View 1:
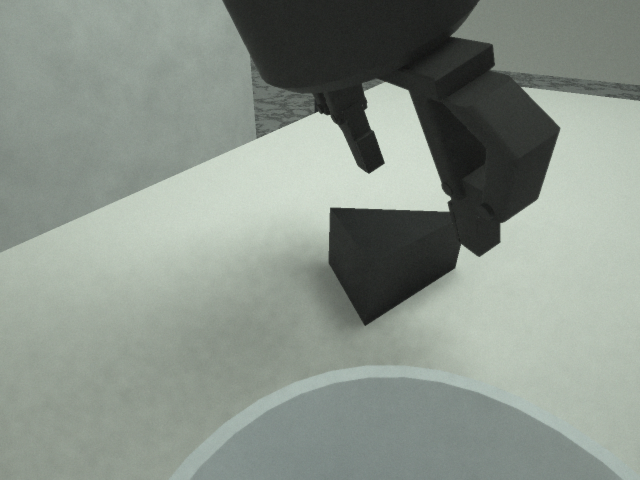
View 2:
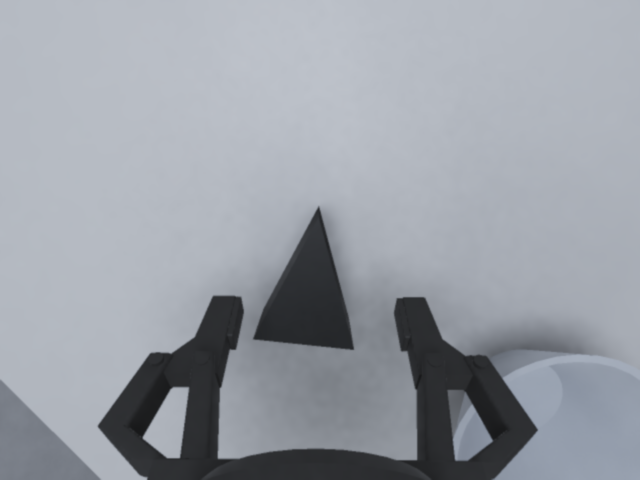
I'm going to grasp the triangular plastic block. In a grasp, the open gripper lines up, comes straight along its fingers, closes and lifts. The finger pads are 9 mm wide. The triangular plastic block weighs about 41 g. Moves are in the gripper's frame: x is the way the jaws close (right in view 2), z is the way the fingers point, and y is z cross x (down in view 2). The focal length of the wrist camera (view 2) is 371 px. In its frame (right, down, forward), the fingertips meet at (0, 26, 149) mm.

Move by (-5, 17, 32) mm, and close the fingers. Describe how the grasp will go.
It's held firmly, and lifts cleanly.
